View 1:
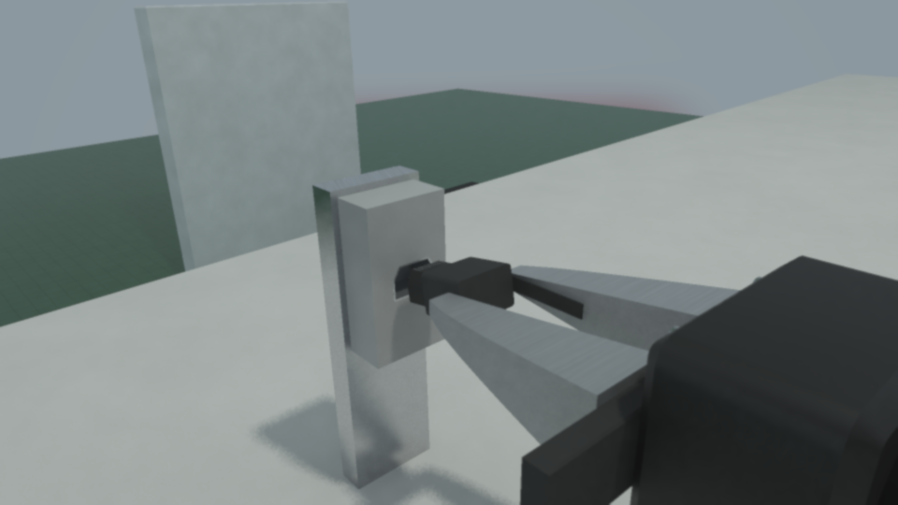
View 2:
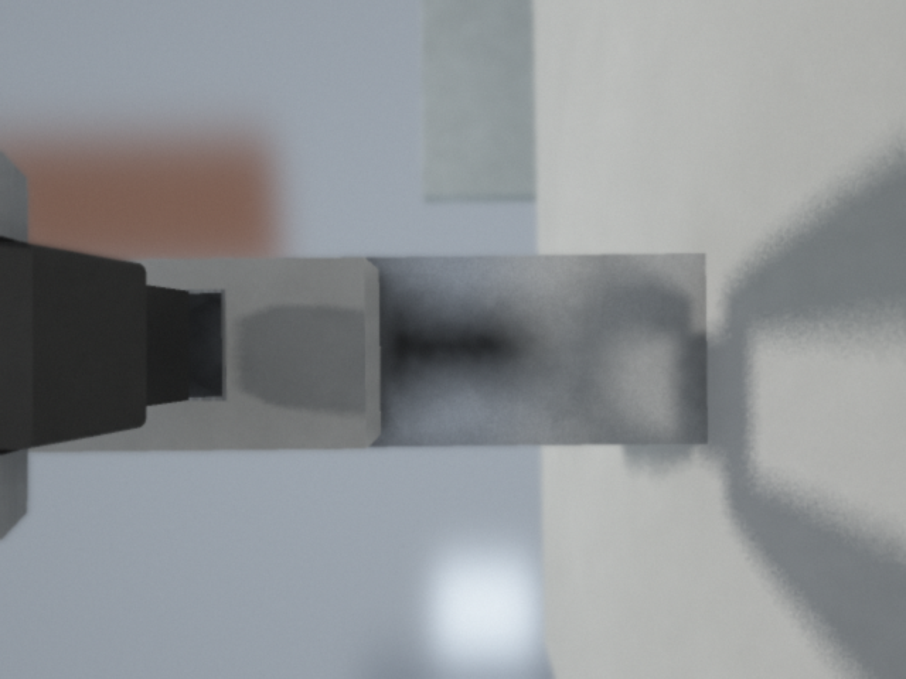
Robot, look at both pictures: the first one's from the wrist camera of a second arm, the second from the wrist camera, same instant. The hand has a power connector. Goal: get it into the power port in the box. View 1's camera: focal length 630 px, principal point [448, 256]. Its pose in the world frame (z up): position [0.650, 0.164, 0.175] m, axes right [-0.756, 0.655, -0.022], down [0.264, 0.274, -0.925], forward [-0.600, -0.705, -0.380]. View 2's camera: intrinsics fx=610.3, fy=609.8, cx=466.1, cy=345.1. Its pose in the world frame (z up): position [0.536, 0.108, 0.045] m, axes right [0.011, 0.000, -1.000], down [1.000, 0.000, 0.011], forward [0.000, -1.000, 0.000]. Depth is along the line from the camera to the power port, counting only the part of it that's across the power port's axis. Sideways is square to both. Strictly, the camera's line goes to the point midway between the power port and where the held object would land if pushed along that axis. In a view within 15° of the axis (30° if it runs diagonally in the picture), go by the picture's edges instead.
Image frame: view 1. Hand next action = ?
Swing the power connector's tail end 8° toward the bottom of the picture and 6° further from the camera, pivoting on its leading end. Shift the power connector 1 mm toward the bottom of the picture and 1 mm further from the camera. Then push it straight in.
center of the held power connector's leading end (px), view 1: [426, 279]
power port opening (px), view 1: [414, 277]
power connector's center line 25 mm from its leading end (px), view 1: [479, 292]
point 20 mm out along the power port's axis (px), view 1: [454, 297]
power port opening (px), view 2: [188, 345]
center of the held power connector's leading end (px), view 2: [159, 345]
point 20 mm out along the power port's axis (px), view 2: [116, 345]
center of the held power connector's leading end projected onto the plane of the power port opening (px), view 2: [179, 345]
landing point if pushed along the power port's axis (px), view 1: [414, 273]
